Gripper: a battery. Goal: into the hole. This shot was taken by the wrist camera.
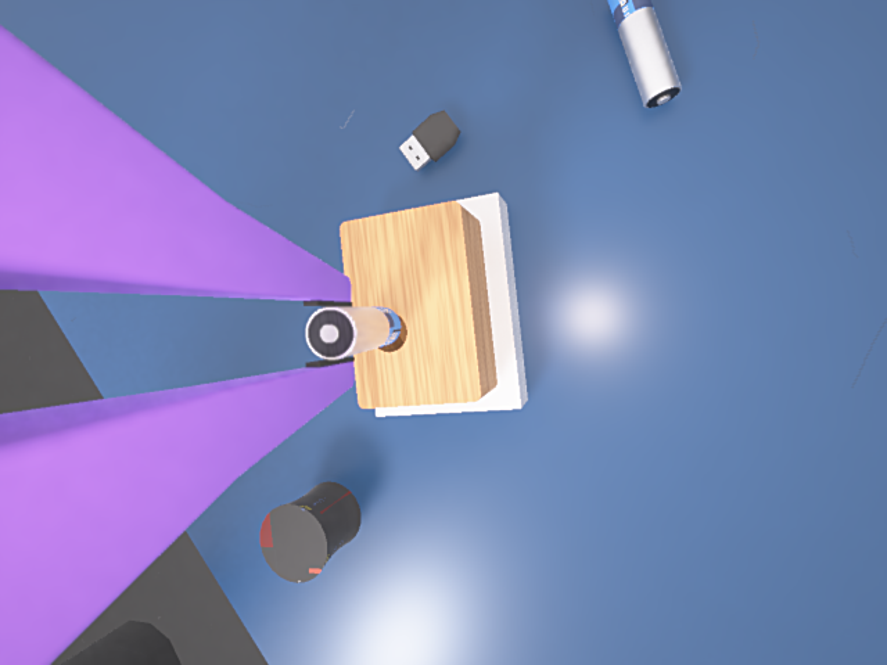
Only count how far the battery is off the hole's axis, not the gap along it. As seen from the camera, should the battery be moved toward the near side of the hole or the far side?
near
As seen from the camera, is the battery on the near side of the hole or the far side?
far
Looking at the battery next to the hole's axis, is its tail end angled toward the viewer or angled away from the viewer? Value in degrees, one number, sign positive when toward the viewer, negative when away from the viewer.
9.2
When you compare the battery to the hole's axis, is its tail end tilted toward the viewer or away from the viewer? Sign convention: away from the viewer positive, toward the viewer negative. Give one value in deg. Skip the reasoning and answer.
-9.2
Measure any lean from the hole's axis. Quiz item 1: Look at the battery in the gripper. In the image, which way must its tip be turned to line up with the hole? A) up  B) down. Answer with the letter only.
B
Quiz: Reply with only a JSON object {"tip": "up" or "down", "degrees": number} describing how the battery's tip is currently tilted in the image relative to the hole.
{"tip": "up", "degrees": 1.6}
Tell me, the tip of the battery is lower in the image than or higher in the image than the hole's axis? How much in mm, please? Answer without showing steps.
Higher, 2 mm
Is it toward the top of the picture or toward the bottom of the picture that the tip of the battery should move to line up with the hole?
Down
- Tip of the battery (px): [382, 326]
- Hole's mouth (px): [388, 332]
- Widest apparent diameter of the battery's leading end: 38 px
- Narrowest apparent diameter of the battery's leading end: 37 px
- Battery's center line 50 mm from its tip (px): [330, 333]
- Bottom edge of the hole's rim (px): [389, 352]
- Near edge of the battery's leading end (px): [401, 325]
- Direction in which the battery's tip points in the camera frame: [0.13, -0.04, 0.99]
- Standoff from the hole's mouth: 2 mm
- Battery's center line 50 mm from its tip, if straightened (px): [302, 330]
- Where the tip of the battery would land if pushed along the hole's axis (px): [385, 326]
